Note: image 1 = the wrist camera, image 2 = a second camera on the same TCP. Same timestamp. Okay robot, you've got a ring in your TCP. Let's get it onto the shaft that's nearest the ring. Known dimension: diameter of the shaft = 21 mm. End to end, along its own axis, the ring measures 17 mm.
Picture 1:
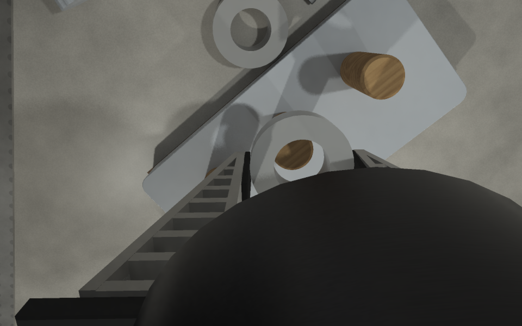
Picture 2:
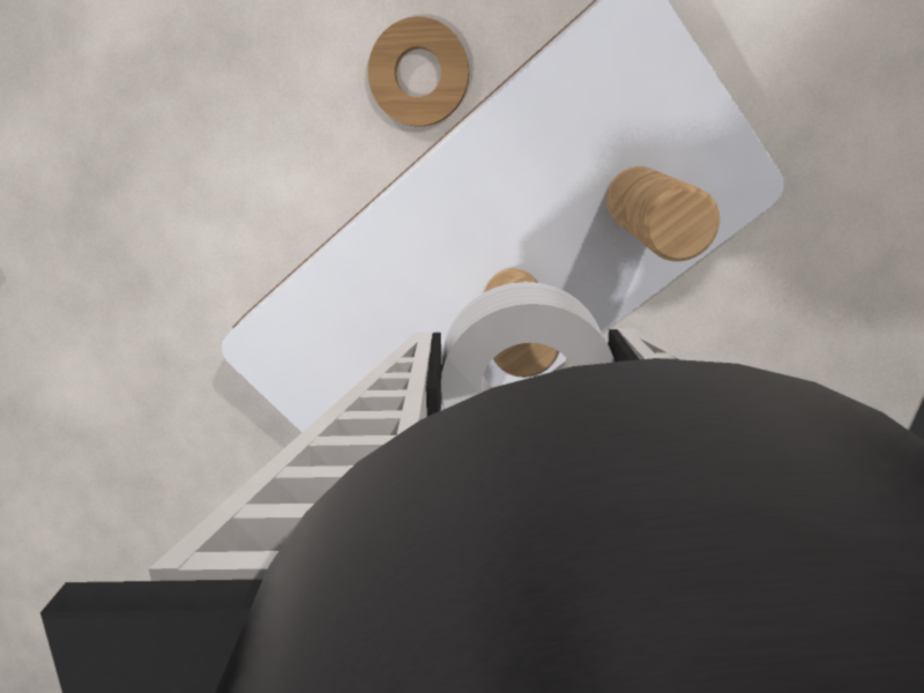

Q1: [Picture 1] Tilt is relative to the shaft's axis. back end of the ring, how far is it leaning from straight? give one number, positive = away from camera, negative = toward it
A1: -3°

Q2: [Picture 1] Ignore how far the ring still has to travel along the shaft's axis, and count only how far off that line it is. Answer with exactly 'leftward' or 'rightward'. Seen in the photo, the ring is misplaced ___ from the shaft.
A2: rightward

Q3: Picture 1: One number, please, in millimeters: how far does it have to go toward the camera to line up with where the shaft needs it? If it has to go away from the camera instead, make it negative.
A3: +1 mm

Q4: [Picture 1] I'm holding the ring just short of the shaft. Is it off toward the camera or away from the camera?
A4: It's off away from the camera.
